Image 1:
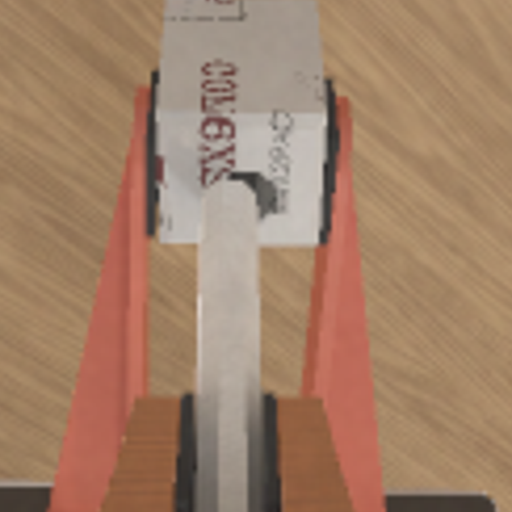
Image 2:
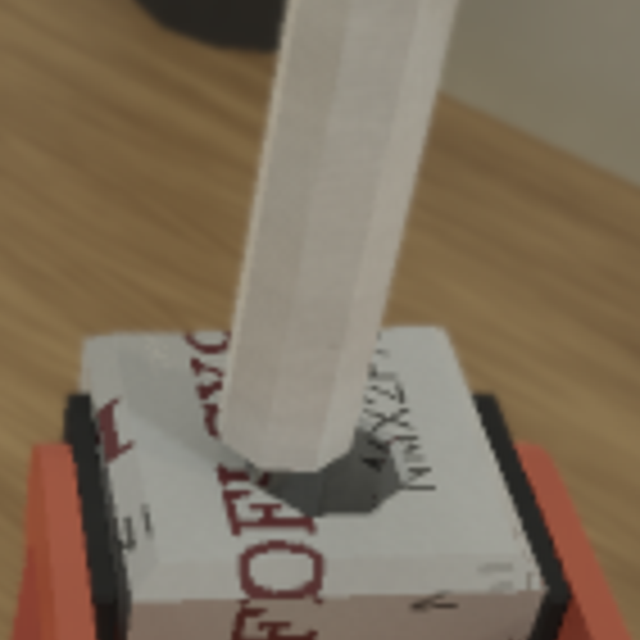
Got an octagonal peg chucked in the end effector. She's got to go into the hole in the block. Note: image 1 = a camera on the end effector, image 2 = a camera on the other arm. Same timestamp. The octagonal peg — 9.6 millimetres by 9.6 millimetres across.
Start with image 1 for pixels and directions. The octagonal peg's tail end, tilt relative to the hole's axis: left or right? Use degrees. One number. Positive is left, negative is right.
0
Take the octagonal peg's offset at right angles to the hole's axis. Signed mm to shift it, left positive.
-3.2 mm
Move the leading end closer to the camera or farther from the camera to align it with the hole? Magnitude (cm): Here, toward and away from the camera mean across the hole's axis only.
Farther, 0.12 cm
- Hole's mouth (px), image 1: (246, 198)
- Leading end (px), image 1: (228, 200)
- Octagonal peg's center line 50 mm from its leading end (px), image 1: (228, 397)
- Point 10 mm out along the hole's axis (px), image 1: (246, 232)
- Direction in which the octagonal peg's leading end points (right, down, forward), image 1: [-0.07, -0.63, 0.78]
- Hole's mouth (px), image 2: (324, 459)
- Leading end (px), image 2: (283, 429)
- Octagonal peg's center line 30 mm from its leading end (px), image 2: (354, 84)
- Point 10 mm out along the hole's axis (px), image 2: (347, 357)
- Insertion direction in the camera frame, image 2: [0.00, 0.72, 0.70]
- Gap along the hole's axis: 0.21 cm
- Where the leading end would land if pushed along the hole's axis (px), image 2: (279, 450)
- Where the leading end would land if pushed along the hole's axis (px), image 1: (228, 193)
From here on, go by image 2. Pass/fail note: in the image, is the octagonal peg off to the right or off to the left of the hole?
Off to the left
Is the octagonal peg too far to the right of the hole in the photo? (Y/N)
N
